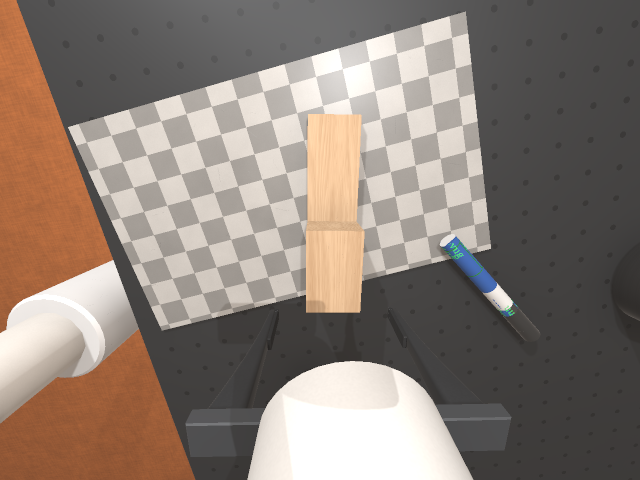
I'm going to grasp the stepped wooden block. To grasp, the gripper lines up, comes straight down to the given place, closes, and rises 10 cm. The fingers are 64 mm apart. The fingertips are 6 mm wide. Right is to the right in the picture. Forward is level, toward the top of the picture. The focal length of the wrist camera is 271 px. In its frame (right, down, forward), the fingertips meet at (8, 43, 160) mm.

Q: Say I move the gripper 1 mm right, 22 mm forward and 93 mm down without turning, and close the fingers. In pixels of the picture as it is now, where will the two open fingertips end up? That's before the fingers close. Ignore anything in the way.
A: (292, 238) and (363, 237)

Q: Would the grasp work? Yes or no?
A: Yes

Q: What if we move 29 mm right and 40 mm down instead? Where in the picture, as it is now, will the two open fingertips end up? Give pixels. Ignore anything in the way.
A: (325, 285) and (412, 284)

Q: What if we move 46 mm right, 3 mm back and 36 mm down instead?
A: (349, 291) and (437, 290)
